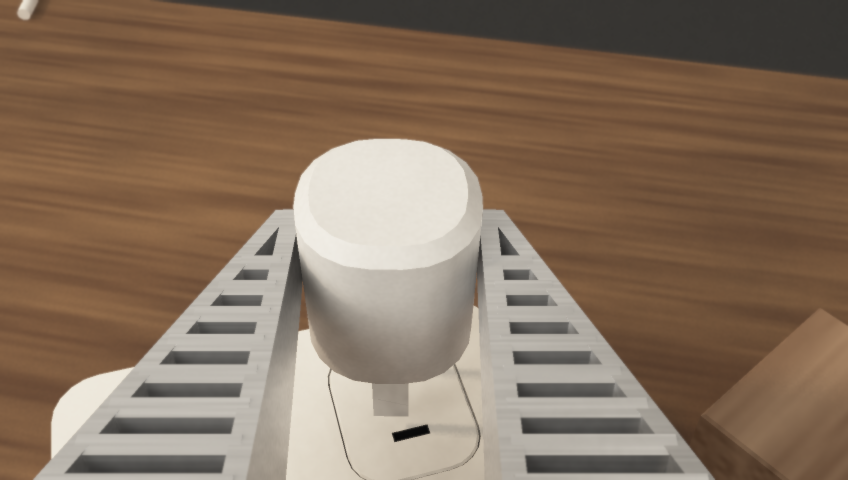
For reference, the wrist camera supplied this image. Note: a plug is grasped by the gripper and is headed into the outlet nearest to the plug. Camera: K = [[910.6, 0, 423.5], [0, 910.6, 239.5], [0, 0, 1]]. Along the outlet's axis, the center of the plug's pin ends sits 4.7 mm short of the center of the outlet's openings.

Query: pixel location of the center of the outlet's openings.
[402, 405]
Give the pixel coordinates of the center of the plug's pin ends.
[391, 383]
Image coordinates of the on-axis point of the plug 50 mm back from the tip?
[388, 200]
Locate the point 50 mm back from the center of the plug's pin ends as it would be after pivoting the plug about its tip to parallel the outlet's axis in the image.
[383, 185]
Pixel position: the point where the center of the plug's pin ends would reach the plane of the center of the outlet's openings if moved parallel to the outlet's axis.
[392, 398]
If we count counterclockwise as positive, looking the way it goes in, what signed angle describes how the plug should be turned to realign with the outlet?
16°
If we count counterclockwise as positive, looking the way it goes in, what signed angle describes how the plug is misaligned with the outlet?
-16°
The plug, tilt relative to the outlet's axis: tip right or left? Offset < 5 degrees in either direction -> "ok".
ok
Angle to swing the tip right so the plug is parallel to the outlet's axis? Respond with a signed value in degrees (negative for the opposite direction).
1
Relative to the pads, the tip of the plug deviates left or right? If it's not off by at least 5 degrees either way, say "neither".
neither
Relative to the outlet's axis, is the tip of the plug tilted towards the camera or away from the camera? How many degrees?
away, 4 degrees
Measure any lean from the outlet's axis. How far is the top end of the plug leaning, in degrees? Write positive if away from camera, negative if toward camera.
-4°
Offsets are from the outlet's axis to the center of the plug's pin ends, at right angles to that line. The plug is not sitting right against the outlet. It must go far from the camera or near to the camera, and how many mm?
Near to the camera, by 1.7 mm.
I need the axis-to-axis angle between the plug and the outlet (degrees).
4 degrees
